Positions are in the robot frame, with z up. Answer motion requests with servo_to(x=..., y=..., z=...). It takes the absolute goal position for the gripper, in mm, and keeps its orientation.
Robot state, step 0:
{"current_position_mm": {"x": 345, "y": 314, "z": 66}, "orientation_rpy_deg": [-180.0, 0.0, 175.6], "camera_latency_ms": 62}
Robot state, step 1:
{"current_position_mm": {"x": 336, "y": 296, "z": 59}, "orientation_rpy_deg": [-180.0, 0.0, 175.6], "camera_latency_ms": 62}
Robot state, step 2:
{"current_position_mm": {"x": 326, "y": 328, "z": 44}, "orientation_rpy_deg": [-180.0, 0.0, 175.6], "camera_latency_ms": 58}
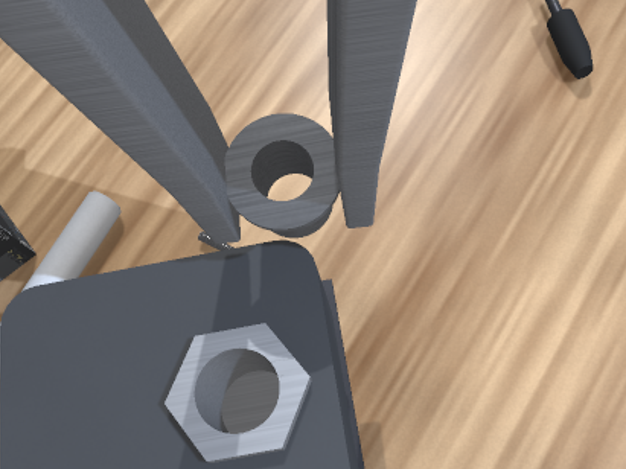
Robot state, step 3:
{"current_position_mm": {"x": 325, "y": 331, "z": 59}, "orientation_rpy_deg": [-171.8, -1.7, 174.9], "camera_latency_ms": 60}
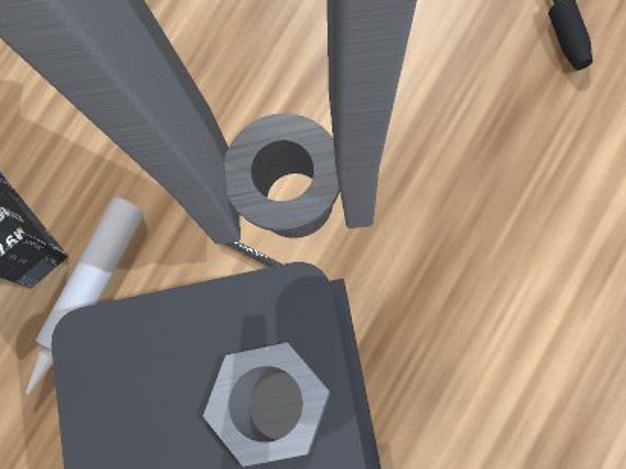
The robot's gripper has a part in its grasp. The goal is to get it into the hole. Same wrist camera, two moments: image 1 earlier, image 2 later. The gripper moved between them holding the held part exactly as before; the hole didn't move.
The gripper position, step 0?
{"x": 345, "y": 314, "z": 66}
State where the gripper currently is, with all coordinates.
{"x": 325, "y": 331, "z": 59}
